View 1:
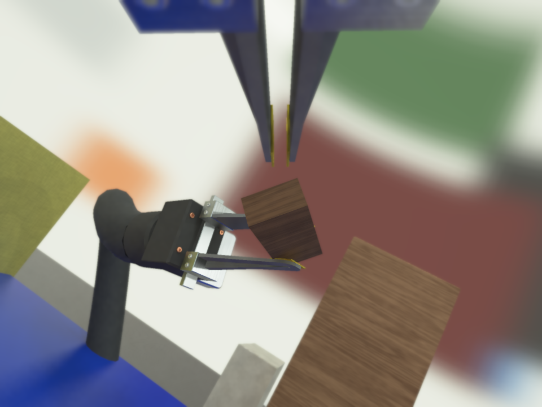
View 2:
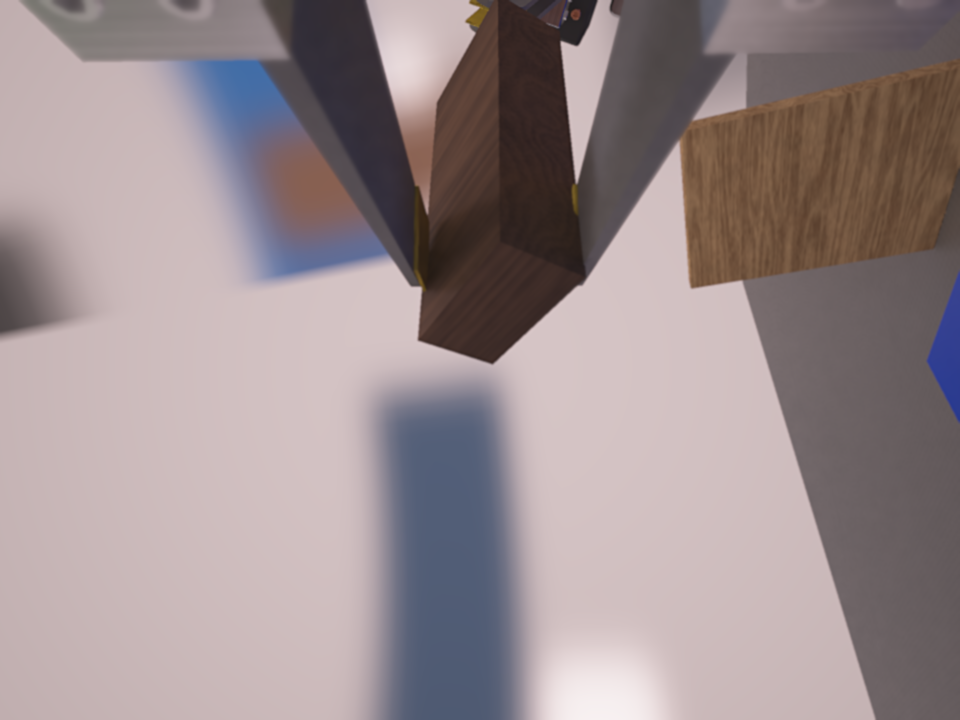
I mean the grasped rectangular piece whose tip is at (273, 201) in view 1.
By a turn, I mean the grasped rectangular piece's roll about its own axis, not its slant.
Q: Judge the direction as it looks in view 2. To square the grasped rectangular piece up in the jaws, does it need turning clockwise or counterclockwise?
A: counterclockwise
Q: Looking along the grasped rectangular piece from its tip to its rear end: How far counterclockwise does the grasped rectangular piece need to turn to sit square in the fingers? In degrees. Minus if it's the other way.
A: -31
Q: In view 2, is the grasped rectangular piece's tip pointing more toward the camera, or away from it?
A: away
